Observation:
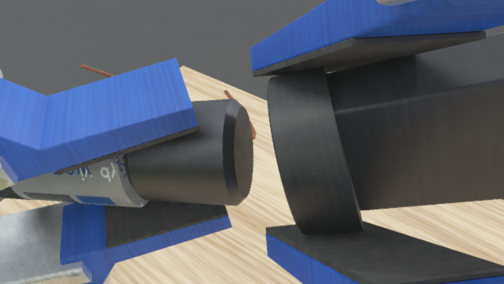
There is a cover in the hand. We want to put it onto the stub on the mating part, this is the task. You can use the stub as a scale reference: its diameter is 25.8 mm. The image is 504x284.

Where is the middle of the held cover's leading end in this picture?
(288, 153)
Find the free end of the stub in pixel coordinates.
(244, 151)
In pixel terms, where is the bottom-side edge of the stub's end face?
(245, 197)
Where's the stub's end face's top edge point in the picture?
(243, 106)
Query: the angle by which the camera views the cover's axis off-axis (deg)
82
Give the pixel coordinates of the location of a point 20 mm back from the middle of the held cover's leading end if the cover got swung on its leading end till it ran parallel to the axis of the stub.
(399, 153)
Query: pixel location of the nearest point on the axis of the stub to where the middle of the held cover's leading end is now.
(291, 151)
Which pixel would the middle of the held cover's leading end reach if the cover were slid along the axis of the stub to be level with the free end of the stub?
(239, 153)
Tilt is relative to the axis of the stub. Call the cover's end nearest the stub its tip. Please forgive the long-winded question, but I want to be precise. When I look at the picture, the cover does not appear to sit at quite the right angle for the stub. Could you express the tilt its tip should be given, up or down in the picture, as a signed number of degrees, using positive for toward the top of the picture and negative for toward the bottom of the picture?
+10°
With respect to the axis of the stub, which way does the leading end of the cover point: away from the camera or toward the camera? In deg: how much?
1 degree away
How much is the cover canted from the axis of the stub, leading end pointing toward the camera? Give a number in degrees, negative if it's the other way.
-1
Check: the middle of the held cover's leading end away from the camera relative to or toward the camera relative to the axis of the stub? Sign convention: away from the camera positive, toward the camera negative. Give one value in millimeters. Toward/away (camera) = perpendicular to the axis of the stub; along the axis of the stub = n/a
-5.5
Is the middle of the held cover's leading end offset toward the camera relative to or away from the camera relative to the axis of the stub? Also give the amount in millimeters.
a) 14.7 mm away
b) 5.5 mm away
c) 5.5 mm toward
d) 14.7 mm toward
c
